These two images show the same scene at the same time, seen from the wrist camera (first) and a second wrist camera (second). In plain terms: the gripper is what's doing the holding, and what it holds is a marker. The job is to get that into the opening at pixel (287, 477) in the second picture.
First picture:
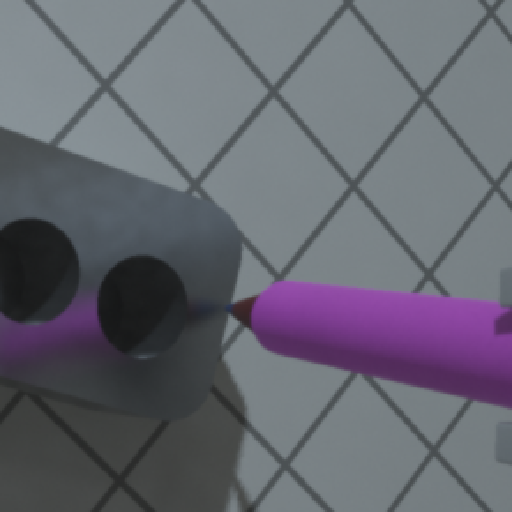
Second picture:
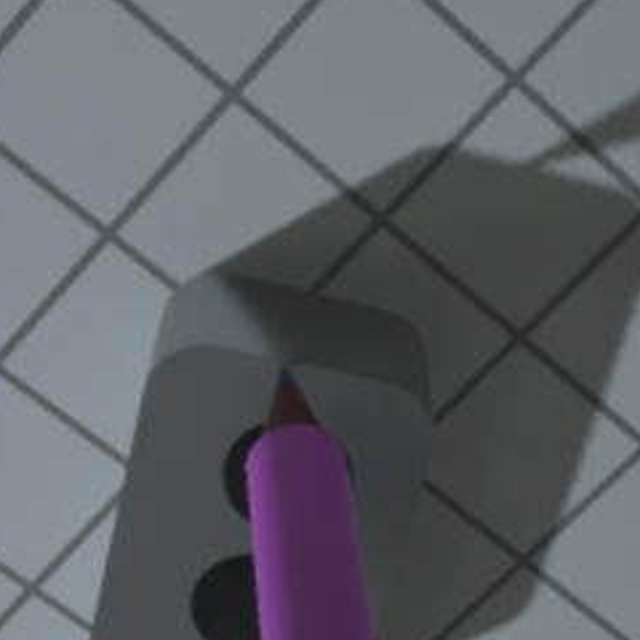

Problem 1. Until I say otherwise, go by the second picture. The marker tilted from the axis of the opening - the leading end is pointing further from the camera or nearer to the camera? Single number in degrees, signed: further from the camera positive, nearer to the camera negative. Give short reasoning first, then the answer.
Leading end at [284, 372]
50 mm back along its center line: [315, 613]
If it were straight, that would be at [269, 567]
The difference has a component of 46.8 px further from the camera
At about 7.68 px/mm, that's 46.8 / 7.68 = 6.1 mm
Its tail end leans asin(6.1 / 50) = 7° that way, so its leading end points nearer to the camera
=> -7

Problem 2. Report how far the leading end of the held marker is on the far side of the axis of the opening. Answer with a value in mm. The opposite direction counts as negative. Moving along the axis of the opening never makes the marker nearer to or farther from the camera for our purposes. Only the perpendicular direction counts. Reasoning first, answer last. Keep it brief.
The second picture: leading end at [284, 372], opening at [287, 477]
The first picture: leading end at [227, 308], opening at [142, 306]
Let g be the gap along the axis, d the offset away from the second picture's camera, and s the offset to the right in the second picture
s ≈ -1.5 mm
In the second picture it looks -14.1 mm out along the axis: 0.48 g + 0.88 d + 0.01 s = -14.1
In the first picture it looks 15.2 mm out along the axis: 0.49 g - 0.86 d - 0.13 s = 15.2
Solving: g = 1.3 mm, d = -16.7 mm
=> -16.7

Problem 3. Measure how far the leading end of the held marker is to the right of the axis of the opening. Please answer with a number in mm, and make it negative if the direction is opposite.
-1.5

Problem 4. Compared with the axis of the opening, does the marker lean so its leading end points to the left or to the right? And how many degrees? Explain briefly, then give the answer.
Leading end at [284, 372]
50 mm back along its center line: [315, 613]
If it were straight, that would be at [269, 567]
The difference has a component of 49.5 px to the right
At about 9.09 px/mm, that's 49.5 / 9.09 = 5.4 mm
Its tail end leans asin(5.4 / 50) = 6° that way, so its leading end points to the left
=> Left, 6°

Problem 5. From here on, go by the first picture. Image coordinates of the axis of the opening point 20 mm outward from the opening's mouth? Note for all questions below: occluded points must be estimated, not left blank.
[204, 303]

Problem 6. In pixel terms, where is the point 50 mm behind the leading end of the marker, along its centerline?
[387, 334]

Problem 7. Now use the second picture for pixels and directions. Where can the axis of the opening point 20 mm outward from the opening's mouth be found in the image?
[282, 551]

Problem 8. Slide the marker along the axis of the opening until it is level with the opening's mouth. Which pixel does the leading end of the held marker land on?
[284, 368]

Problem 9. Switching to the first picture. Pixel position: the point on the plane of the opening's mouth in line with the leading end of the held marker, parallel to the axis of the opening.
[224, 308]
